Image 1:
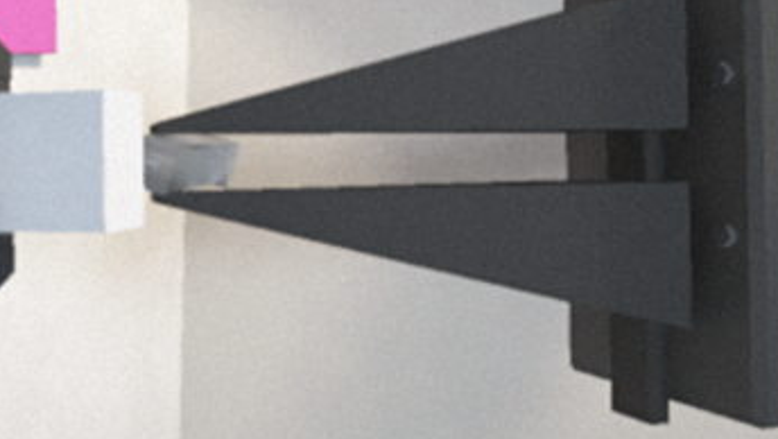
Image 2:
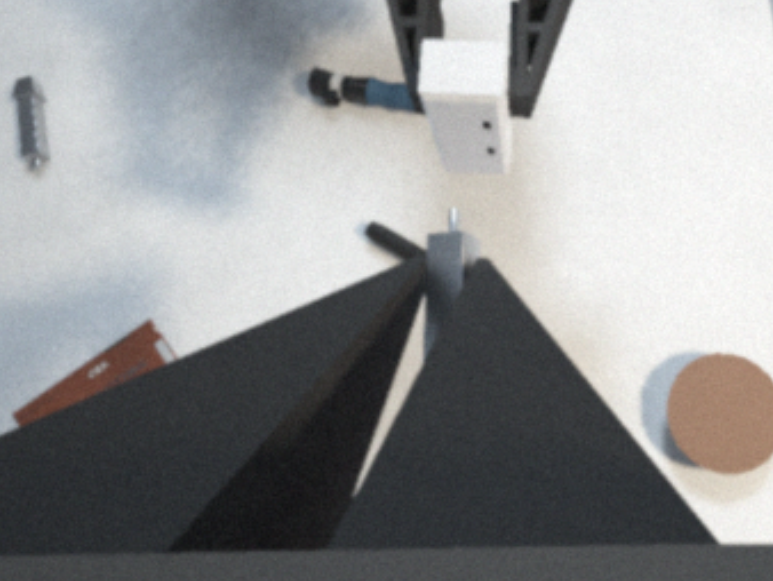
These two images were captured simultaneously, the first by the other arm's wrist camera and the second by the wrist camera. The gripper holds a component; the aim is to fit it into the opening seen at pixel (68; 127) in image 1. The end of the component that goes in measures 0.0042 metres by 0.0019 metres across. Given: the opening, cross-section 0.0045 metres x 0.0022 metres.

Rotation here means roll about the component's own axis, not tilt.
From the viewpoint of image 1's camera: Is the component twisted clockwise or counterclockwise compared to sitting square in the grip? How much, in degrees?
clockwise, 18°
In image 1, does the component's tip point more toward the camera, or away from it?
toward
